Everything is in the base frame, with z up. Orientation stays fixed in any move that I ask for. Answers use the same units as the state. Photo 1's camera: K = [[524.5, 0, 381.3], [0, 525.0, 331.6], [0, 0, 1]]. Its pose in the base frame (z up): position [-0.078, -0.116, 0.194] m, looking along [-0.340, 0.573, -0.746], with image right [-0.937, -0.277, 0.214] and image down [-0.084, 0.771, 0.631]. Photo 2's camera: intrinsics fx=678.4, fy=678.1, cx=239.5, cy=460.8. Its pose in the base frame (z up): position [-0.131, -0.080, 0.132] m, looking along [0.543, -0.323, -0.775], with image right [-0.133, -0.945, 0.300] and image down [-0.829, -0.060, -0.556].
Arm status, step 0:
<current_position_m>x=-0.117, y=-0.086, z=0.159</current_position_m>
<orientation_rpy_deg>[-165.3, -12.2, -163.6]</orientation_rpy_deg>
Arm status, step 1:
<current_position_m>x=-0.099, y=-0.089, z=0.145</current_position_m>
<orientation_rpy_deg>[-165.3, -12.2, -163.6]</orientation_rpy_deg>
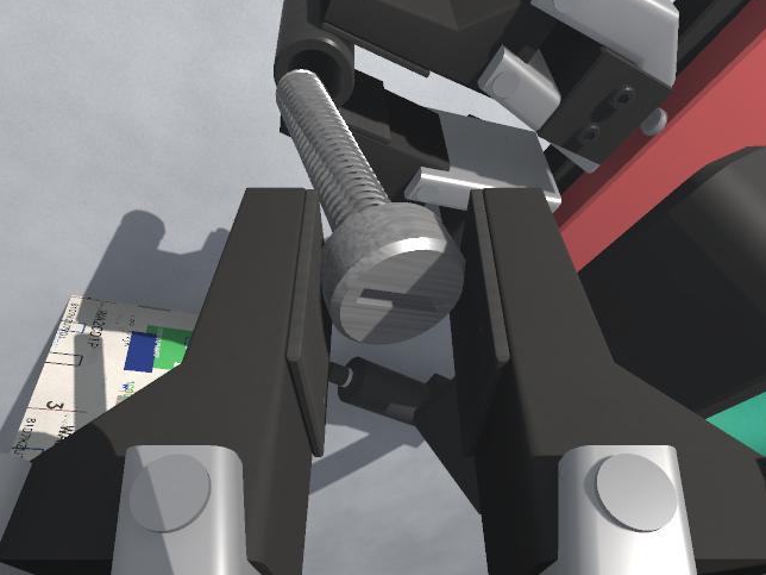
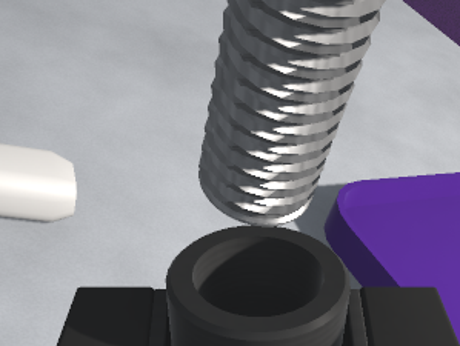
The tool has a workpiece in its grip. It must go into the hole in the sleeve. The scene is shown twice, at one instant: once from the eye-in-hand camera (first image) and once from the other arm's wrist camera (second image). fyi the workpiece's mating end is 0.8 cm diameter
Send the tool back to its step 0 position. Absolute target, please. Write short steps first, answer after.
Now at x=-0.099, y=-0.089, z=0.145
Move by x=-0.018, y=0.003, z=0.014
x: -0.099 - 0.018 = -0.117
y: -0.089 + 0.003 = -0.086
z: 0.145 + 0.014 = 0.159
So: x=-0.117, y=-0.086, z=0.159
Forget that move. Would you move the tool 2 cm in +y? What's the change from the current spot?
x=0.000, y=0.020, z=0.000
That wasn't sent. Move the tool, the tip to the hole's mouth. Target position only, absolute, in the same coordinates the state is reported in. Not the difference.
x=-0.102, y=-0.091, z=0.140
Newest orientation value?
[-165.3, -12.2, -163.6]
